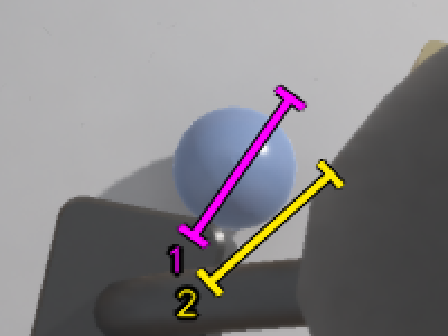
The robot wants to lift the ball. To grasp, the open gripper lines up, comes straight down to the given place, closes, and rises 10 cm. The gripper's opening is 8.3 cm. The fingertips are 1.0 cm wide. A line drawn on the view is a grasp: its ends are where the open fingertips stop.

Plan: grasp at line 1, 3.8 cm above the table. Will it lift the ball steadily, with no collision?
Yes.
